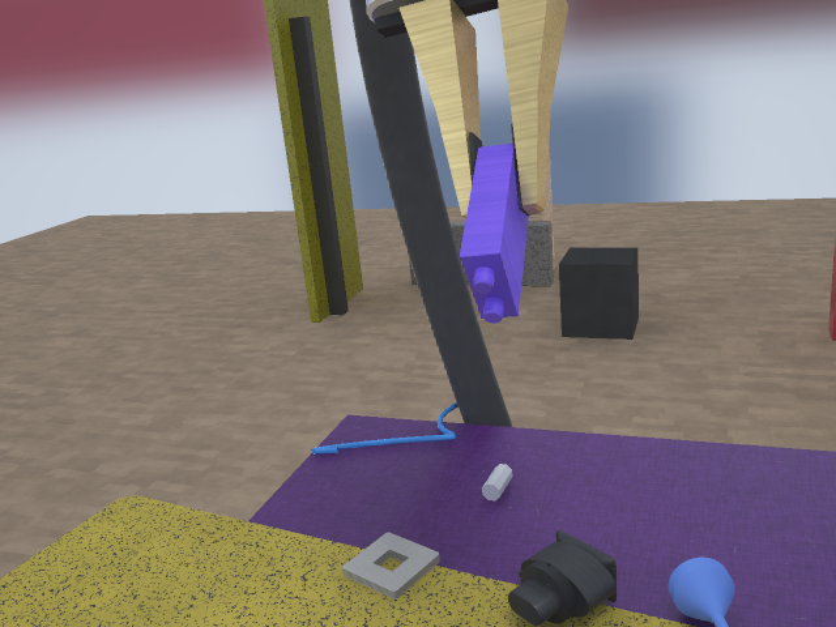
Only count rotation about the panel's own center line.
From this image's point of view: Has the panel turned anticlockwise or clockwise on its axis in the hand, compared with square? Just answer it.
clockwise

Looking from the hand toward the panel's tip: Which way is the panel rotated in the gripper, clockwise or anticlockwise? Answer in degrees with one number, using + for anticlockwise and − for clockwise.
+4
